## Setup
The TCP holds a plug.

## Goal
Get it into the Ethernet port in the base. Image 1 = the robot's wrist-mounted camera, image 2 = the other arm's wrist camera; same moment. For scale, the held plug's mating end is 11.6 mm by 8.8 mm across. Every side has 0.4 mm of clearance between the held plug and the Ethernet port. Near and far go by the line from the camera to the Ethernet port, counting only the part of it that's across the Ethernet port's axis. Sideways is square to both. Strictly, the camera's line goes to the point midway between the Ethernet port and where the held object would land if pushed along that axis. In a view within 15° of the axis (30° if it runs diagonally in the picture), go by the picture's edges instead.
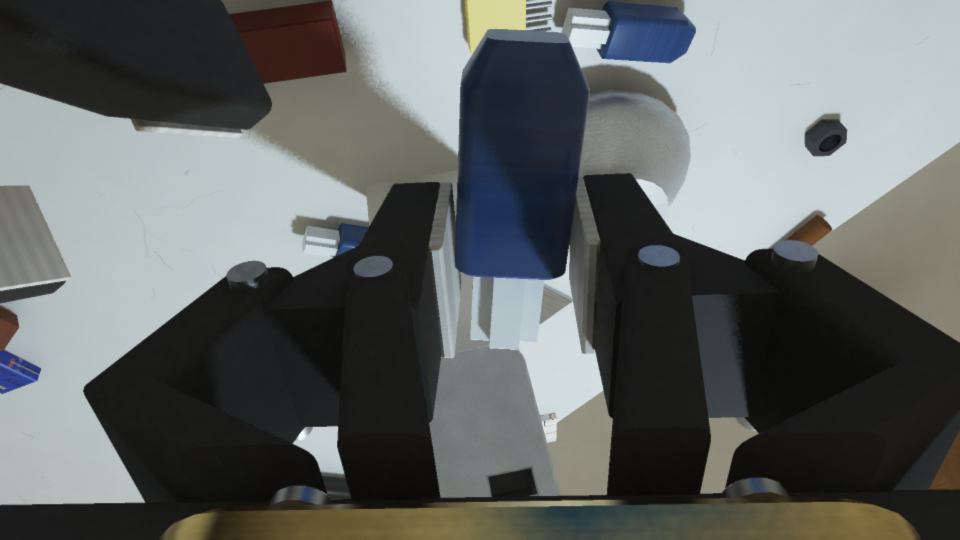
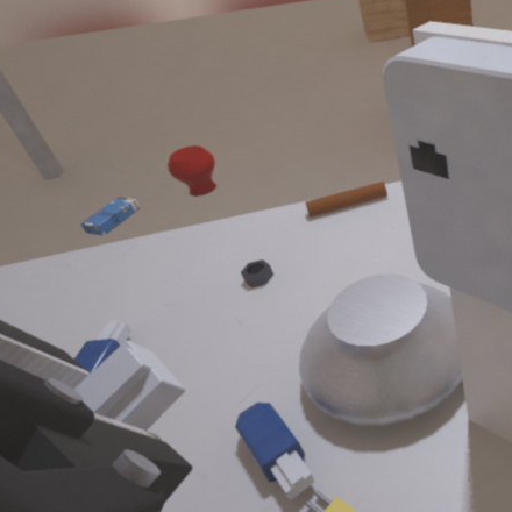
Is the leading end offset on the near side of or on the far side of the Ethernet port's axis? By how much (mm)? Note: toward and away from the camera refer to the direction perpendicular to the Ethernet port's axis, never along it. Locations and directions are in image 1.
Far side, 0.1 mm

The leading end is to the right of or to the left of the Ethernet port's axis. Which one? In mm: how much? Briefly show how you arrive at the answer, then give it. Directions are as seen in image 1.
Leading end at (503, 330), Ethernet port at (512, 485)
Gap along the axis ≈ 78.0 mm
Pushed straight in, it lands at (513, 484)
Its miss has a component of 1.3 px right
Scale that way ≈ 3.61 px/mm
Offset = 1.3 / 3.61 = 0.4 mm
Answer: Right, 0.4 mm

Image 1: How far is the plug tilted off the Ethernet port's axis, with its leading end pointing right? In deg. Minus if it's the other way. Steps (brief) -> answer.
Leading end at (503, 330)
30 mm back along its center line: (516, 172)
If it were straight, that would be at (495, 213)
The difference has a component of 25.2 px right
At about 6.82 px/mm, that's 25.2 / 6.82 = 3.7 mm
Its rear end leans asin(3.7 / 30) = 7° that way, so its leading end points left
Answer: -7

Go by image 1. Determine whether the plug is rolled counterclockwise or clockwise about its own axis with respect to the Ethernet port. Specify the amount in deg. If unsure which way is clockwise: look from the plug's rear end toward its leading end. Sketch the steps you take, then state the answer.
Across its leading end, its midline runs from (470, 329) to (535, 332)
Matched to the Ethernet port, that would run from (471, 332) to (534, 328)
So it's rolled about 11° clockwise
Answer: Clockwise, 11°

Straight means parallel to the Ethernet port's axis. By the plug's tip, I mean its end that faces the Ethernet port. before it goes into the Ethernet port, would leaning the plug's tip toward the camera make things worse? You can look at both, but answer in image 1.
yes

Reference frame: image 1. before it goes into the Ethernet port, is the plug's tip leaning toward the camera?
yes
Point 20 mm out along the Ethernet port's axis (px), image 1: (510, 457)
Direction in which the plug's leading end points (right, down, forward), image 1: [-0.05, 0.87, 0.49]
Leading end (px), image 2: (157, 365)
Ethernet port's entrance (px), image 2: (429, 162)
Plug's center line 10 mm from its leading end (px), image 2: (108, 412)
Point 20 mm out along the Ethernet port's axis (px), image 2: (379, 199)
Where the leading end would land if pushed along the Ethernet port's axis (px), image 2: (428, 162)
